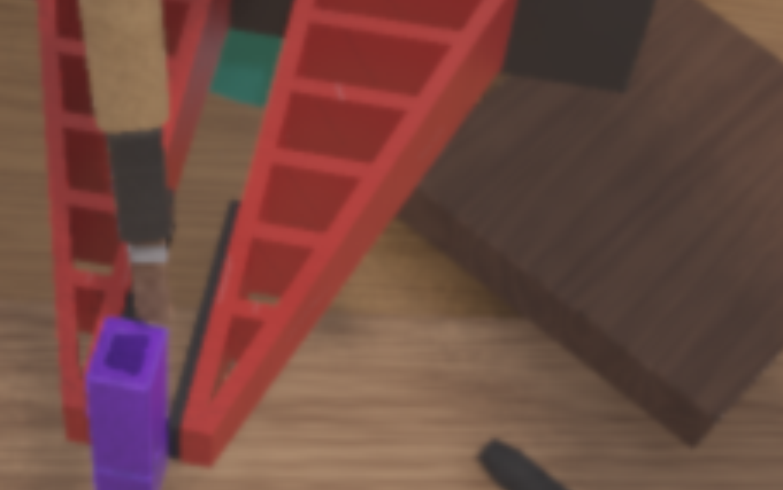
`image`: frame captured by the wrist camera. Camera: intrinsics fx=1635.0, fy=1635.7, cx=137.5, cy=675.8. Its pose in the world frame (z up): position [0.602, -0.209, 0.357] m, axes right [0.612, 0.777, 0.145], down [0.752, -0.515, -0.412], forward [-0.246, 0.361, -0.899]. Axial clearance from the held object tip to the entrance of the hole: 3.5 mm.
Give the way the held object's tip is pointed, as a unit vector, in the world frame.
[0.17, 0.15, -0.97]
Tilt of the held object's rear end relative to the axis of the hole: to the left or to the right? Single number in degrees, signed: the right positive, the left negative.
-3.6
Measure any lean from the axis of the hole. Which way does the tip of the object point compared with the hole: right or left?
Right
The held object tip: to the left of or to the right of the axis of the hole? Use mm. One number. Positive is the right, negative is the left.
3
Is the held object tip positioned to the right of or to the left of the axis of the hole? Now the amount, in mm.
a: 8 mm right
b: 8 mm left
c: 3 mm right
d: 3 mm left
c
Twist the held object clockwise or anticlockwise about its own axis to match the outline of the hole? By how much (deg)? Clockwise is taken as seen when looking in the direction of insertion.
Clockwise, 18.2°
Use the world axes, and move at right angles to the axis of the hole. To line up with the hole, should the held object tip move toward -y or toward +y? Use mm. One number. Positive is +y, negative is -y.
-4
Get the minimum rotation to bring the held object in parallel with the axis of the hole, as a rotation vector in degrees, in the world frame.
[-3, 2, 0]
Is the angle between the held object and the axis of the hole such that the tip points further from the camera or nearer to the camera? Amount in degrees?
Further, 0.3°
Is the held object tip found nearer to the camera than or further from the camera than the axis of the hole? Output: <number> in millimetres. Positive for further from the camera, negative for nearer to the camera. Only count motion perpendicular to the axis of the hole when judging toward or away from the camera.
2
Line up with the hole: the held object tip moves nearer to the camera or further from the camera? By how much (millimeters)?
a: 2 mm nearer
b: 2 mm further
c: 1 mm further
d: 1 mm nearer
a
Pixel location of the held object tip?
(153, 306)
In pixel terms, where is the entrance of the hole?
(127, 351)
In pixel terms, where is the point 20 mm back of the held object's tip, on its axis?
(136, 152)
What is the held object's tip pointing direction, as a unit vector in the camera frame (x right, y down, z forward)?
[0.08, 0.45, 0.89]
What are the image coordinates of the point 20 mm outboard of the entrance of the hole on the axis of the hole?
(121, 202)
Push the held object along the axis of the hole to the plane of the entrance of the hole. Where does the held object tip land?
(154, 330)
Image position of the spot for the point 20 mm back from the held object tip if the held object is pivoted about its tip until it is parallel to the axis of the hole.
(151, 150)
